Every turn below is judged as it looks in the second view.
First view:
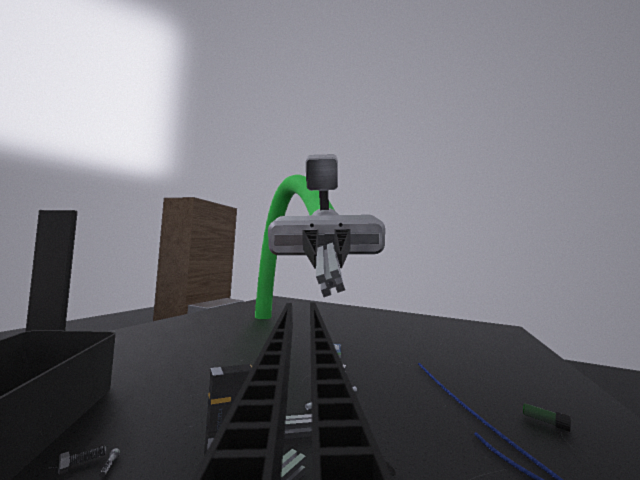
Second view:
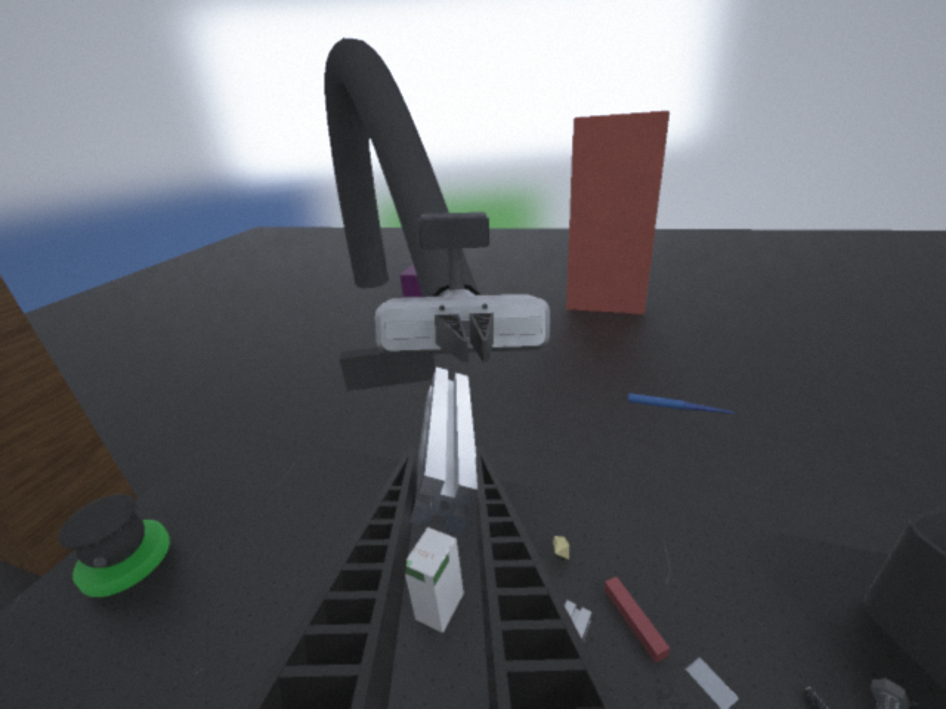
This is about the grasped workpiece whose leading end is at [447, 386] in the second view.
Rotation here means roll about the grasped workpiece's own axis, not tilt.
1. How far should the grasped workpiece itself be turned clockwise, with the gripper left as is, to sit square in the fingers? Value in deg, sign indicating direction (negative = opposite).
-18.5
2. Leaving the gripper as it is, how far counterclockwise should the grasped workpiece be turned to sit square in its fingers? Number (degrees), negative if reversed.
18.5
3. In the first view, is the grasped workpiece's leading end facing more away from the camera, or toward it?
toward
